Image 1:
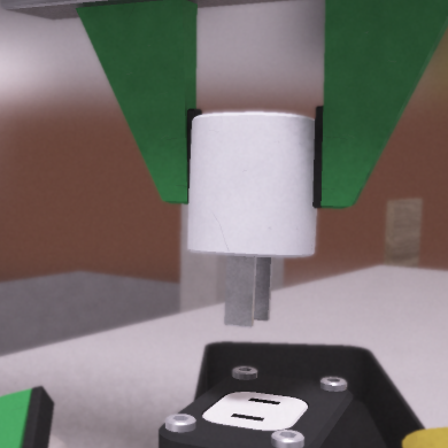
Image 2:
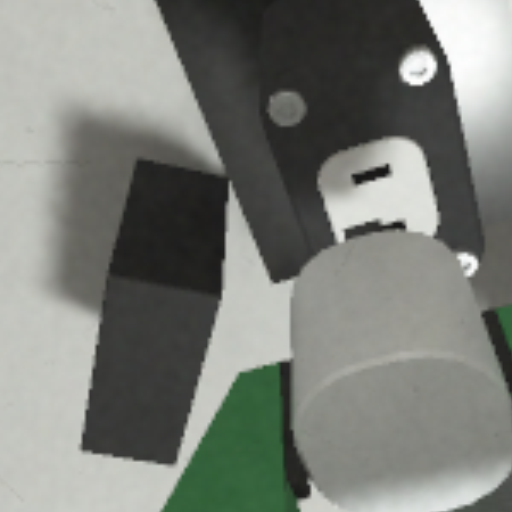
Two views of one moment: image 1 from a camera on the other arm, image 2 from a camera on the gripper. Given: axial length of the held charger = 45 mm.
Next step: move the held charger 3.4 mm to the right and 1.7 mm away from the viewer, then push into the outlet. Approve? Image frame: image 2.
No. Swing the held charger's rear end 4° away from the viewer, pivoting on its tip. Then make that move, and guide it straight in.
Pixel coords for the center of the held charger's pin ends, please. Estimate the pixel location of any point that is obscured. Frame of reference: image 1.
(247, 323)
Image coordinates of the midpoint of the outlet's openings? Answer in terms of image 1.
(256, 409)
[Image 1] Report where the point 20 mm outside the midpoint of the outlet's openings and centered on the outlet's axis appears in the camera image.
(258, 322)
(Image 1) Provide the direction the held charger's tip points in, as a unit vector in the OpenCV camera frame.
[-0.04, 0.99, 0.11]
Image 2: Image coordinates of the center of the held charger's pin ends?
(371, 257)
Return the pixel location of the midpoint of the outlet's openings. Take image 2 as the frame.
(379, 202)
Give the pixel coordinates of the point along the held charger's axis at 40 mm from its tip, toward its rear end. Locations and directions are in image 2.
(401, 416)
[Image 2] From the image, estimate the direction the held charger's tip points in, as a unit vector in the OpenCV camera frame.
[0.04, -0.57, 0.82]
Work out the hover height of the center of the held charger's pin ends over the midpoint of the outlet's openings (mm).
19.3 mm
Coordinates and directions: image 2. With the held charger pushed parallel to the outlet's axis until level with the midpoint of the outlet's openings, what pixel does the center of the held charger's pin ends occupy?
(360, 199)
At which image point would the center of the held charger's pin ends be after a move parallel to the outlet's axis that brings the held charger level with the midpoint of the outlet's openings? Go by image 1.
(245, 404)
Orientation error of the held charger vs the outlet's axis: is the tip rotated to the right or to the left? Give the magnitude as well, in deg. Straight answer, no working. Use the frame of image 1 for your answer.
Left, 1°
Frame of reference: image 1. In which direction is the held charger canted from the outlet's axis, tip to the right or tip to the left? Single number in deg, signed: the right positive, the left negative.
-1
